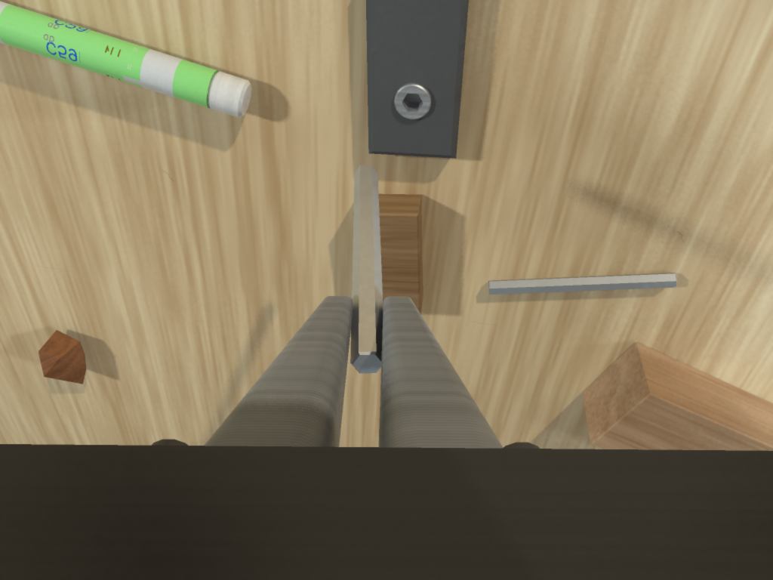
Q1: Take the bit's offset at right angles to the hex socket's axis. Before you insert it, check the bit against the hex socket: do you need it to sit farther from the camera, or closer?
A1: Closer
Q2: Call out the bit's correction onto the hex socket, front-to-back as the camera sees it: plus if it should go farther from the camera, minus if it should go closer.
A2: -4 mm
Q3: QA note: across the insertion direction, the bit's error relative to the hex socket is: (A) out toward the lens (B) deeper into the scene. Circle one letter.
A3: B
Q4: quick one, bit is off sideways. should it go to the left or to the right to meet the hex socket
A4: to the right
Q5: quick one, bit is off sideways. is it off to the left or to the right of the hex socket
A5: to the left
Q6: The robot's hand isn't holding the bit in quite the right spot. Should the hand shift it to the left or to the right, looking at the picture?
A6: It should shift it to the right.
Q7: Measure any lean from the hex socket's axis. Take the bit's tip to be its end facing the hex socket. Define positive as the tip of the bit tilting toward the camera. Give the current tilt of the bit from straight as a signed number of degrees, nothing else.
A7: -2
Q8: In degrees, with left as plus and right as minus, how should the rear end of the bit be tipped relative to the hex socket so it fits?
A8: +8°
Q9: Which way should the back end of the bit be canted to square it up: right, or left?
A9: It should be canted left.
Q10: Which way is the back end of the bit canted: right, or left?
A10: It's canted right.
